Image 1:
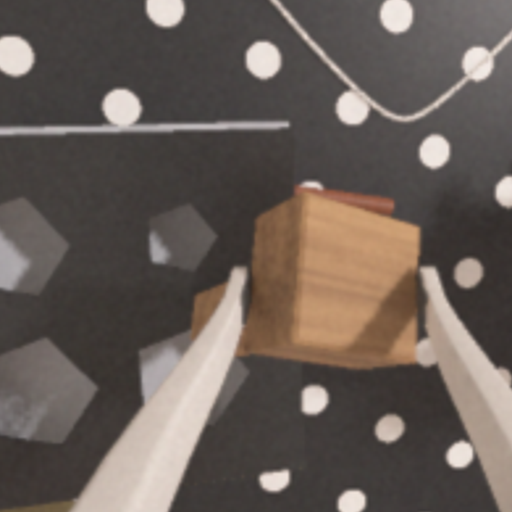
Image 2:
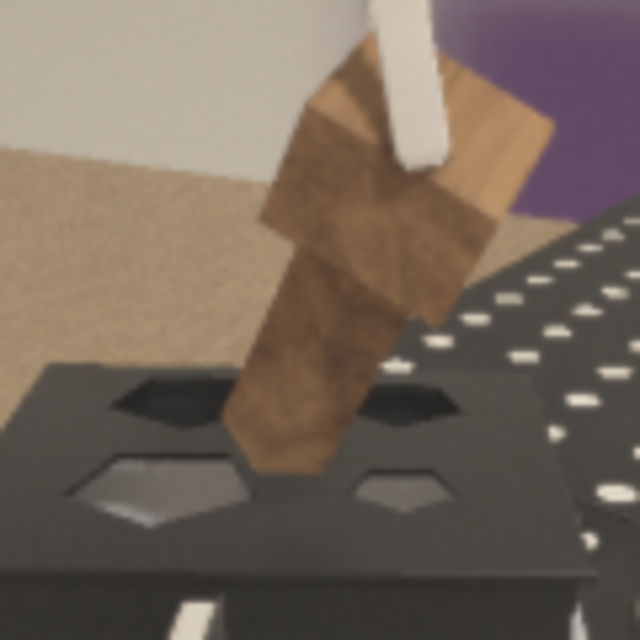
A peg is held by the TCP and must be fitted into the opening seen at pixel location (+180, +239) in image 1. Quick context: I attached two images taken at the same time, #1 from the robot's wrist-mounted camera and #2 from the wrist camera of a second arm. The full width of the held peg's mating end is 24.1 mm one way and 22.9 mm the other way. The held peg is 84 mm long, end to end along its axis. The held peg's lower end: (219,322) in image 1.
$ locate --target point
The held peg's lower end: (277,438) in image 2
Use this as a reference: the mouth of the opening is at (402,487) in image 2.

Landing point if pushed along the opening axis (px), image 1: (217,309)
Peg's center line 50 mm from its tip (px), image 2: (364,263)
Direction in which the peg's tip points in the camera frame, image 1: [-0.56, 0.20, 0.81]
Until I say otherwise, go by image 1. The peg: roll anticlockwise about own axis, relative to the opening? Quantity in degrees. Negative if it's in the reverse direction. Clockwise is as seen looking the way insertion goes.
-16
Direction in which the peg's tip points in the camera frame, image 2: [-0.40, 0.56, 0.73]
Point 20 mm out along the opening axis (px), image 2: (405,403)
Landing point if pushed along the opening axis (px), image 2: (278,506)
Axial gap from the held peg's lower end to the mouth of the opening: 16 mm
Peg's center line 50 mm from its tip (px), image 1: (292,300)
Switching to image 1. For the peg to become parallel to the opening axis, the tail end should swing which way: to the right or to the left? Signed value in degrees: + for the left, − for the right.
23
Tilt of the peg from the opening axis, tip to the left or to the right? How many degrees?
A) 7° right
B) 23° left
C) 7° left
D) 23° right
B
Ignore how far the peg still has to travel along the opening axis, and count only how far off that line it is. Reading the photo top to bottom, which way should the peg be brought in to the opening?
Toward the top
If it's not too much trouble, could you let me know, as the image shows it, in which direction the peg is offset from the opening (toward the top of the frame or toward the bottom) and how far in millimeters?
Toward the bottom of the frame, 27 mm
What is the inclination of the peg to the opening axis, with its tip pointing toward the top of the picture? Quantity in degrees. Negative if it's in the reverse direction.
-22
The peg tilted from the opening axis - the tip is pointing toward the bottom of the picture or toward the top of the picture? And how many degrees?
Down, 22°
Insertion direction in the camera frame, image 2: [-0.03, 0.88, 0.47]
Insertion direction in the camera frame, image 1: [-0.21, -0.22, 0.95]
